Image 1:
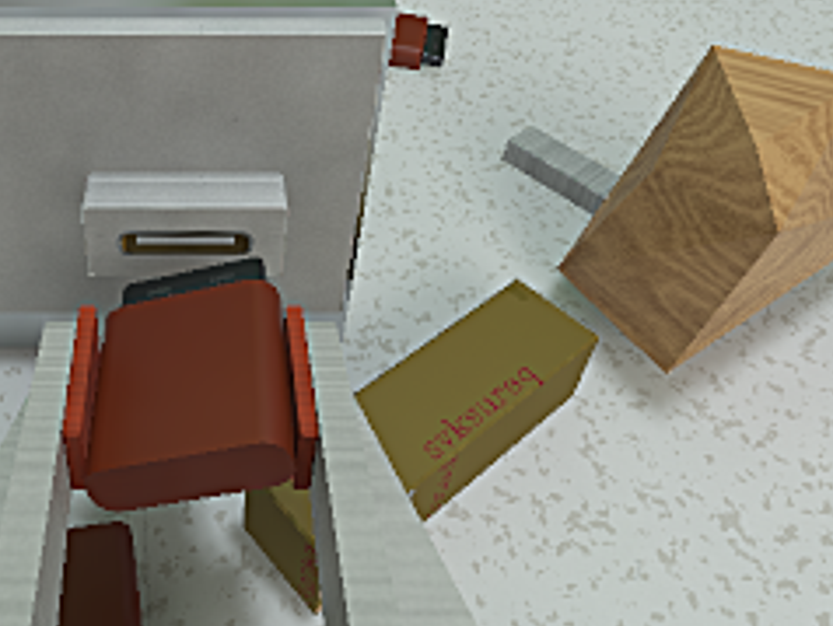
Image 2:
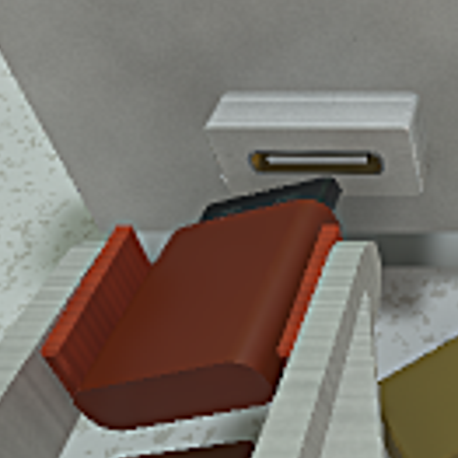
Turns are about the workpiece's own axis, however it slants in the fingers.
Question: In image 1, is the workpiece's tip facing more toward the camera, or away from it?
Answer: Away
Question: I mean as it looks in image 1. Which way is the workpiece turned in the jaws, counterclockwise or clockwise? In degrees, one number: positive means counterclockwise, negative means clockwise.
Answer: 18
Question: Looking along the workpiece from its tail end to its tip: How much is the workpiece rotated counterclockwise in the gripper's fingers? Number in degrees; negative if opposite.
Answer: 18
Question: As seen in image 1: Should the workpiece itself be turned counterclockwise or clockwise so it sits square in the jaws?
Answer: Clockwise
